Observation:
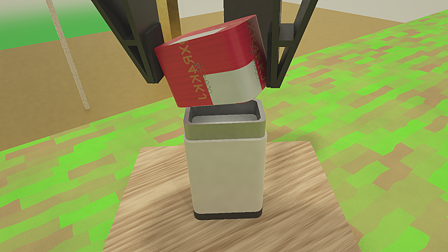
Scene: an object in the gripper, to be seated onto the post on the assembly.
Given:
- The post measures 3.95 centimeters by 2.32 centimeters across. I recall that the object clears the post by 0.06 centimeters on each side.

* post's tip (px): x=224, y=110
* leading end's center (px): x=223, y=92
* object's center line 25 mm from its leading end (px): x=206, y=41
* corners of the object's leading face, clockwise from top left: x=173, y=108, x=202, y=85, x=275, y=76, x=252, y=102
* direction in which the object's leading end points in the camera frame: [0.30, 0.86, 0.42]
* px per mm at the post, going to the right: 2.0
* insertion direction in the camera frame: [0.03, 0.83, 0.56]
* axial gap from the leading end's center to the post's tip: 10 mm
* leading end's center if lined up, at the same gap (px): x=223, y=93
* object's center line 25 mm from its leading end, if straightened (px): x=221, y=40
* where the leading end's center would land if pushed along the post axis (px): x=223, y=110

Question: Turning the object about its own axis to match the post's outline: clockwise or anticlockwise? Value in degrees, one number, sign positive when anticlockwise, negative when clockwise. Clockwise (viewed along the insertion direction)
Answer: +29

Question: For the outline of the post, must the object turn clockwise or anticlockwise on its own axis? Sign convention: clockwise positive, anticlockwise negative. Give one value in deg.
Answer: -29

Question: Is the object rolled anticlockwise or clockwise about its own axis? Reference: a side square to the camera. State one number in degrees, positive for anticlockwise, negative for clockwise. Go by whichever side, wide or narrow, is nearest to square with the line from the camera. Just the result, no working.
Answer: -36

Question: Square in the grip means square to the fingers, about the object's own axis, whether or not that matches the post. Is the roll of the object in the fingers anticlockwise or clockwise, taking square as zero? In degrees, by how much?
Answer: clockwise, 17°

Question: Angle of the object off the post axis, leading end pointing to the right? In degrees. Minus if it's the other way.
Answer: +15

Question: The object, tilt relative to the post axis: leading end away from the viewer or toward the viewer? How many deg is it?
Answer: toward, 8°

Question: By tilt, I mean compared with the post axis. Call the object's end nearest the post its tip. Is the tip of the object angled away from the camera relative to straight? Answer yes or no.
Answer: no

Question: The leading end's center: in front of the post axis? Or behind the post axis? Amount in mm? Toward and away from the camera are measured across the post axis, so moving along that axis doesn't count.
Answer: 0 mm
